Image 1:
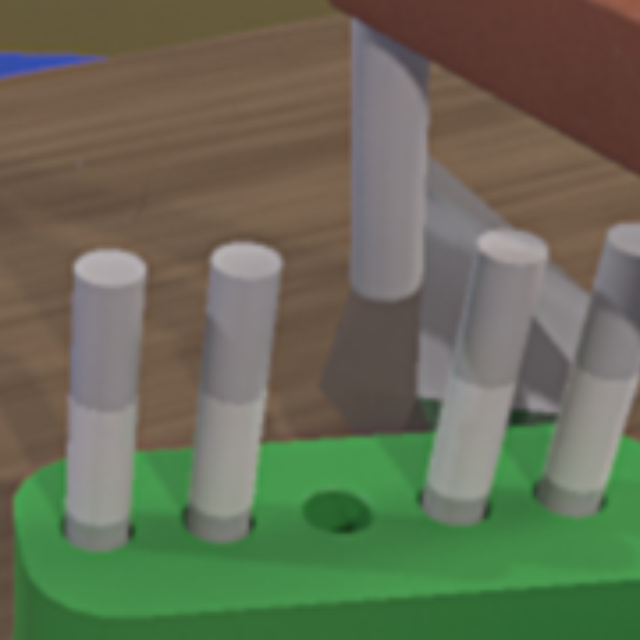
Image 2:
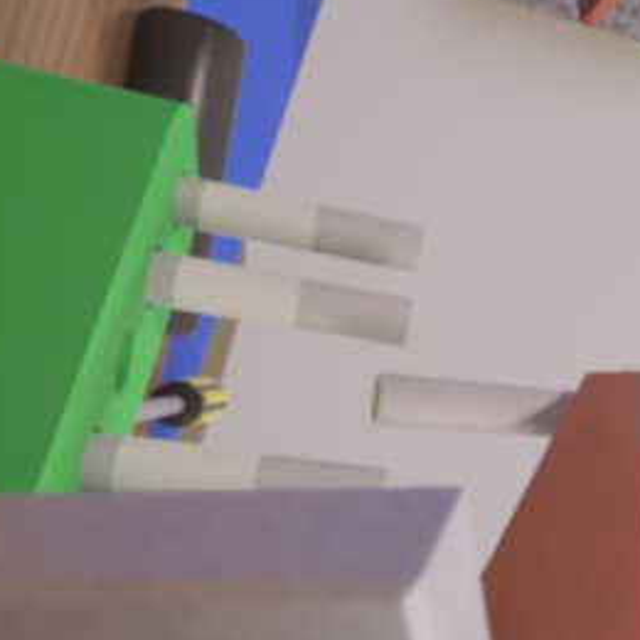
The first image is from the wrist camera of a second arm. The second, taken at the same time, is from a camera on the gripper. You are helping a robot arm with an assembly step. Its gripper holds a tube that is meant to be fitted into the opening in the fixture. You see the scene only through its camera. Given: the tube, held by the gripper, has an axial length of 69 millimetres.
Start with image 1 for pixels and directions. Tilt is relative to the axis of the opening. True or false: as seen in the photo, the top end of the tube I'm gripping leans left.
True
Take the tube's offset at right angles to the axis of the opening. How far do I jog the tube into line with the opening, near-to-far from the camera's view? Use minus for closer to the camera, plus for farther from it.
+1.5 mm
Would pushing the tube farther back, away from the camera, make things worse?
No
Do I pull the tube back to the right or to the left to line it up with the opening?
left
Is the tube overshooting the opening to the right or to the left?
right
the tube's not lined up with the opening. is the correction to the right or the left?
to the left
